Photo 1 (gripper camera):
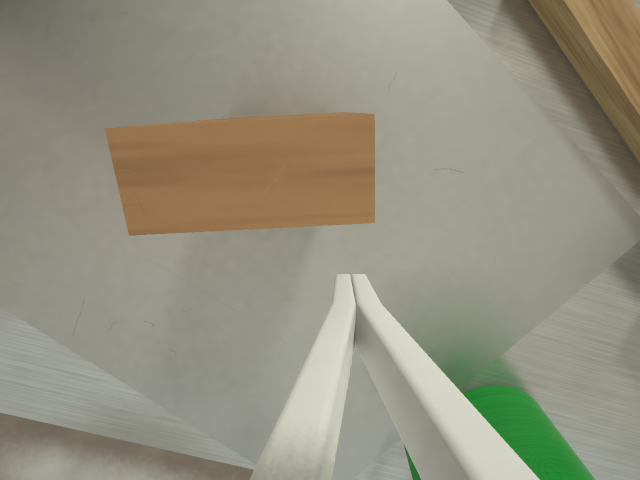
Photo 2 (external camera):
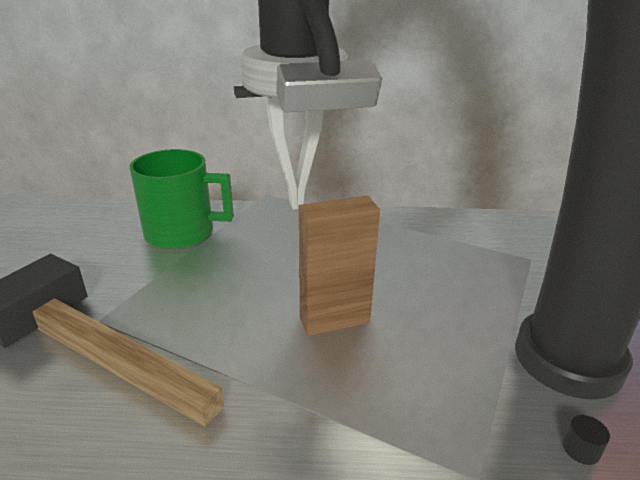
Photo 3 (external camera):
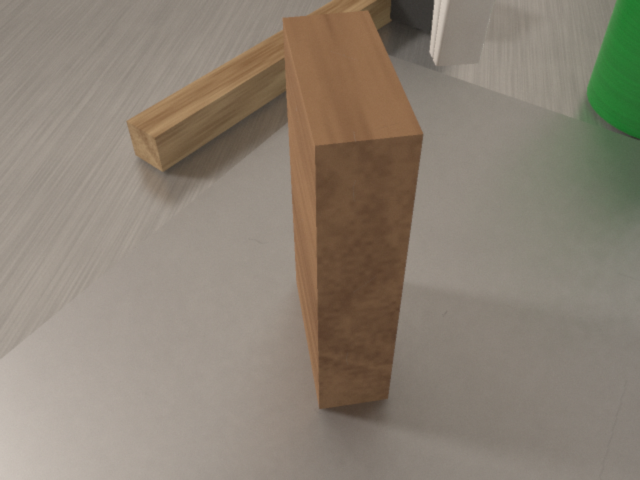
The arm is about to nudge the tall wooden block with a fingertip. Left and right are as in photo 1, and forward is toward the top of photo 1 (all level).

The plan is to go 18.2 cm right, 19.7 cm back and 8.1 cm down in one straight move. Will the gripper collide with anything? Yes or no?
Yes
